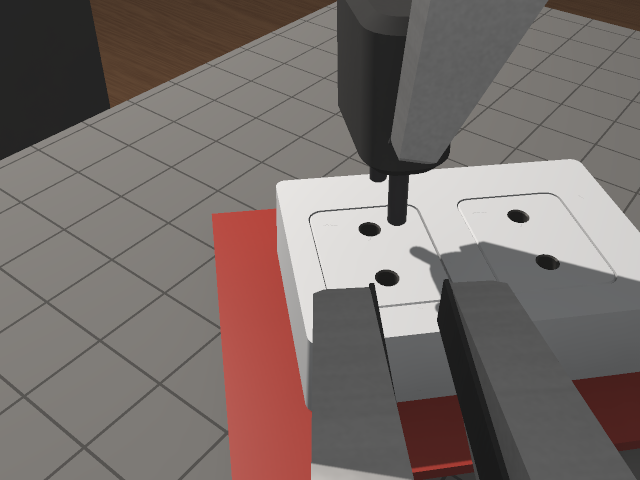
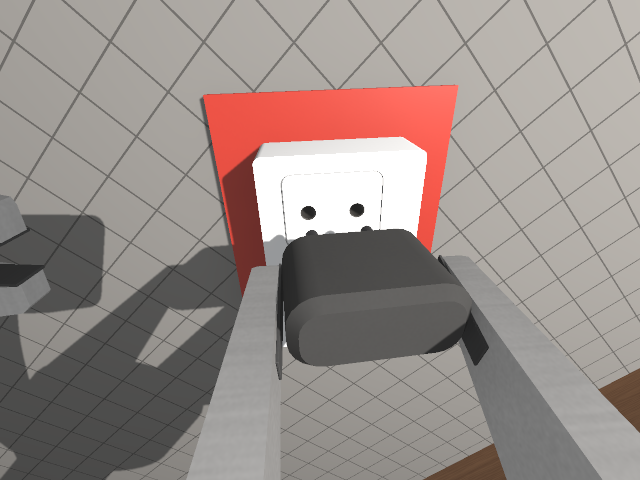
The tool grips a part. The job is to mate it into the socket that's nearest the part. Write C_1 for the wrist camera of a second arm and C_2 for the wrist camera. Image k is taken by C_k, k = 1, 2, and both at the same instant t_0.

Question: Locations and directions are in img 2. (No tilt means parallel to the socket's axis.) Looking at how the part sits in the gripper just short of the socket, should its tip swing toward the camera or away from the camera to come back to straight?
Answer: Its tip should swing 2° toward the camera.

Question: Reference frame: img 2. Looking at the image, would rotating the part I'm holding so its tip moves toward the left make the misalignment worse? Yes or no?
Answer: Yes

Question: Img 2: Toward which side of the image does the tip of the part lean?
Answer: Left

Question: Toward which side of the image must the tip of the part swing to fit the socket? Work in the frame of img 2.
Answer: Right

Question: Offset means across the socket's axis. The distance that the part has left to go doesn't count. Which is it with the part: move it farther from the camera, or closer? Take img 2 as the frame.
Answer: Move it closer to the camera, 0.9 mm.
